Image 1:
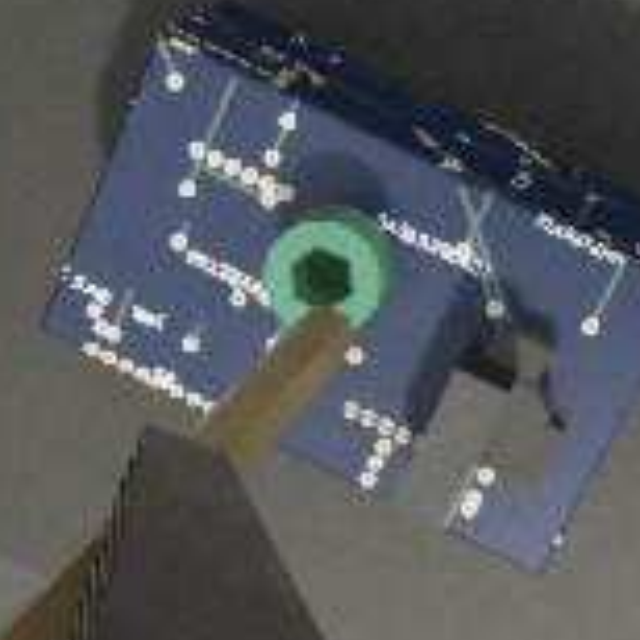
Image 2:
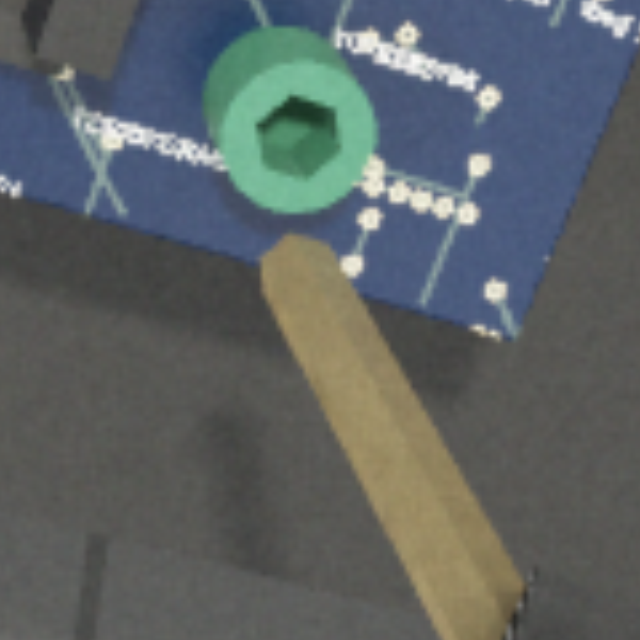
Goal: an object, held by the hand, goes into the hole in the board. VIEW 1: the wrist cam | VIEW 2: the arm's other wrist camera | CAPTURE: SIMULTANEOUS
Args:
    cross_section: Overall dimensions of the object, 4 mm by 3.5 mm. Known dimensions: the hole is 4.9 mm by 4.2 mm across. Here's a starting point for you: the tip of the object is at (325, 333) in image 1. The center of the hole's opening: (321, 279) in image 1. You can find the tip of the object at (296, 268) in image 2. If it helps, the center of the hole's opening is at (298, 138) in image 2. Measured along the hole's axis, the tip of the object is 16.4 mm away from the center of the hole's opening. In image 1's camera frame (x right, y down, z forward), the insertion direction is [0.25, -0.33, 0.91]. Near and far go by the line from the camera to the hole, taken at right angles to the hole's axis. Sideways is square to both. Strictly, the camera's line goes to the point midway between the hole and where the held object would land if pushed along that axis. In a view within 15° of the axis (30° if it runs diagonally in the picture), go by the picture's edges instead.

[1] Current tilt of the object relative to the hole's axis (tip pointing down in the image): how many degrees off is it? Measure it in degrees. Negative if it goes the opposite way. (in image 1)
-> 0

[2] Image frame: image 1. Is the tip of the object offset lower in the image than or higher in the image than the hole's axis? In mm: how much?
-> Higher, 0.2 mm
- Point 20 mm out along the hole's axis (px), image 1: (262, 346)
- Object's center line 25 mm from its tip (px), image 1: (231, 436)
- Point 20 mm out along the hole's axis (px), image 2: (379, 285)
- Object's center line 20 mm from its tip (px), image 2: (393, 447)
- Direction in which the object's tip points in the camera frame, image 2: [-0.27, -0.52, 0.81]
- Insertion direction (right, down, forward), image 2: [-0.25, -0.52, 0.82]
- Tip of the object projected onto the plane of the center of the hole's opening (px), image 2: (236, 148)
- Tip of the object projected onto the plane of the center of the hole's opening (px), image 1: (369, 278)

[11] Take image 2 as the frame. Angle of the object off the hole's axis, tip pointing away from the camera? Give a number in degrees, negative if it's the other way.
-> -1

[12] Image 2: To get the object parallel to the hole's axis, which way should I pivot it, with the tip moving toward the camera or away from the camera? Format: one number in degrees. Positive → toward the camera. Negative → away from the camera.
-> -1

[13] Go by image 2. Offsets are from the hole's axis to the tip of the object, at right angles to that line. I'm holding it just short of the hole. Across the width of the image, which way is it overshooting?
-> To the left.

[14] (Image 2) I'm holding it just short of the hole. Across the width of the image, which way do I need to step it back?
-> To the right.
